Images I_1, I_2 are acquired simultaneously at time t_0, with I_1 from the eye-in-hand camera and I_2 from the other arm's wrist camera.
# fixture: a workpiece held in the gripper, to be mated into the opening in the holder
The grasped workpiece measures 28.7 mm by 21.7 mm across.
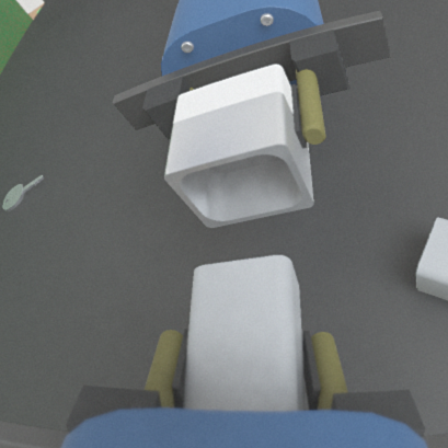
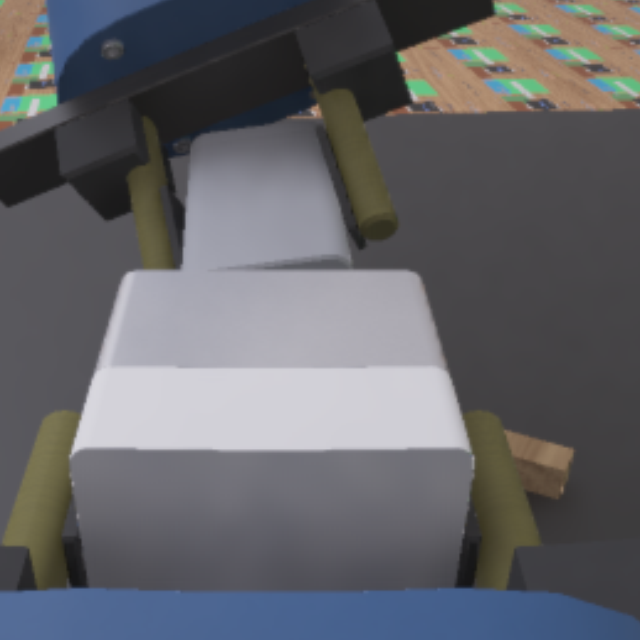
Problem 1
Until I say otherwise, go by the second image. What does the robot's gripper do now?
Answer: Swing the workpiece's tail end 2 degrees to the right and 5 degrees further from the camera, pivoting on its tip. Twist it 7 degrees anticlockwise, as seen from its tail end. Move the workpiece 7 mm nearer to the camera. Then guide it straight in.
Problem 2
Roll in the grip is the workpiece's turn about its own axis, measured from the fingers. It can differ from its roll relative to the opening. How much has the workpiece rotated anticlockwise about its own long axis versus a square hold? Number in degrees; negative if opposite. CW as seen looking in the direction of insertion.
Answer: 15
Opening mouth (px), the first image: [241, 191]
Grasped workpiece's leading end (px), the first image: [247, 278]
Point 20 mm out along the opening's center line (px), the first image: [240, 245]
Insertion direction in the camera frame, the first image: [0.02, -0.87, 0.48]
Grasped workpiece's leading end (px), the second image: [272, 318]
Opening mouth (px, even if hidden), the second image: [271, 377]
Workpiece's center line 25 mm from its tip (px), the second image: [266, 242]
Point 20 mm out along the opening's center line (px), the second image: [271, 307]
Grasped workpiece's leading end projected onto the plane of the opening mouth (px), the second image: [272, 416]
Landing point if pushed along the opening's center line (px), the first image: [249, 202]
